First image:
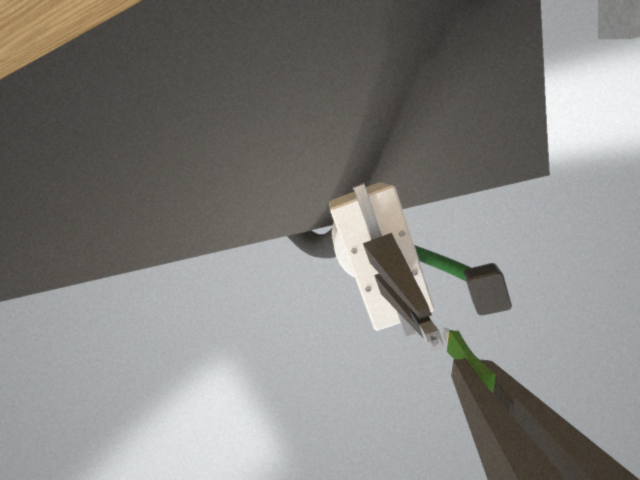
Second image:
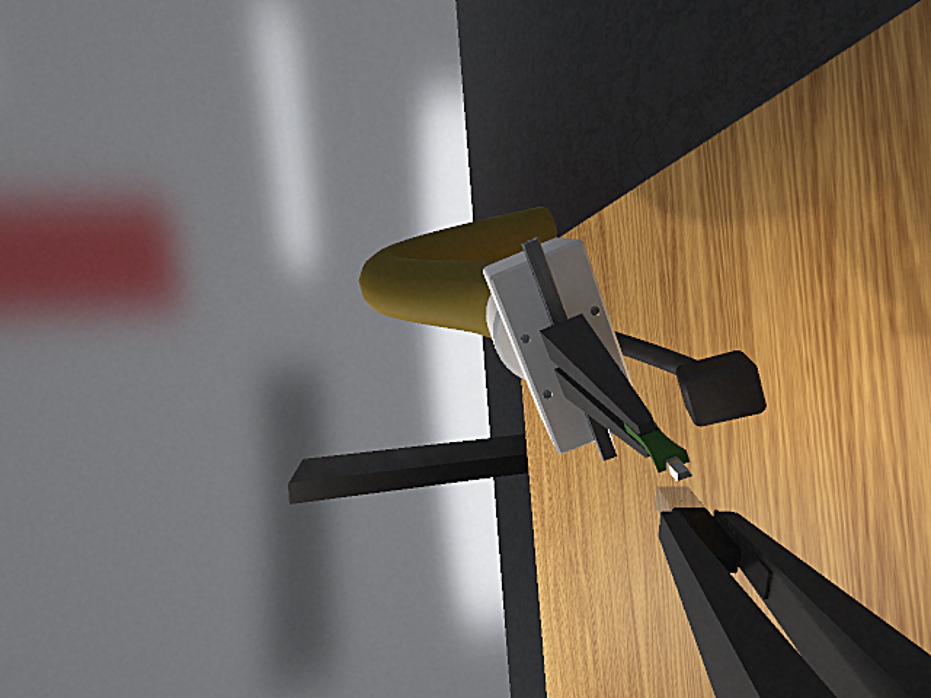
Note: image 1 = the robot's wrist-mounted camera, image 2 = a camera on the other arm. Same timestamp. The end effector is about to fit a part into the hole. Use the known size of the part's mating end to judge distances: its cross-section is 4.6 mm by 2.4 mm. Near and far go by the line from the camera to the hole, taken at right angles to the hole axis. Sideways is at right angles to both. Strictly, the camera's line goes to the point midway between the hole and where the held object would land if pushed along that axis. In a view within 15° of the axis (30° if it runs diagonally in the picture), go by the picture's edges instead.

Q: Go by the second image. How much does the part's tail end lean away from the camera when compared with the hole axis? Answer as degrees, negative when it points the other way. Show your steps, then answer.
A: Tip at (684, 475)
20 mm back along its center line: (657, 444)
If it were straight, that would be at (656, 443)
The difference has a component of 1.0 px further from the camera
At about 2.91 px/mm, that's 1.0 / 2.91 = 0.3 mm
Its tail end leans asin(0.3 / 20) = 1° that way, so its tip points nearer to the camera
Final answer: +1
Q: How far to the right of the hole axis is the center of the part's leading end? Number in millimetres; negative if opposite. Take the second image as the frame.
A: +6.2
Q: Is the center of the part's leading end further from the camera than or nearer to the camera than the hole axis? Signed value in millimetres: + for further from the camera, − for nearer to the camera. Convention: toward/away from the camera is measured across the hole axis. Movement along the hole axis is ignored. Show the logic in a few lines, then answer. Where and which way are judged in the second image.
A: The second image: tip at (684, 475), hole at (671, 496)
The first image: tip at (445, 331), hole at (435, 340)
Let g be the gap along the axis, d the offset away from the second image's camera, and s the offset to the right in the second image
s ≈ 6.2 mm
In the second image it looks 2.7 mm out along the axis: 0.6 g - 0.8 d + 0.03 s = 2.7
In the first image it looks 5.9 mm across the axis (right is positive): -0.59 d + 0.8 s = 5.9
Solving: g = 2.1 mm, d = -1.6 mm
Final answer: -1.6
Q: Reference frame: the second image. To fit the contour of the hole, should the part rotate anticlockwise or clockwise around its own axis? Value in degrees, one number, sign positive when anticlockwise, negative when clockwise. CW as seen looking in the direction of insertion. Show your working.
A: Across its tip, its midline runs from (677, 477) to (691, 472)
Matched to the hole, that would run from (676, 475) to (691, 475)
So it's rolled about 22° clockwise
Final answer: +22
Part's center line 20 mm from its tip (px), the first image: (464, 356)
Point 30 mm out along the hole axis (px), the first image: (463, 383)
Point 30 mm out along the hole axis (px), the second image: (635, 448)
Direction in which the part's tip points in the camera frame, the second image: [-0.01, 0.23, -0.97]
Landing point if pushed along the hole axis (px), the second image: (687, 479)
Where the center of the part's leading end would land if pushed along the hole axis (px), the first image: (443, 329)
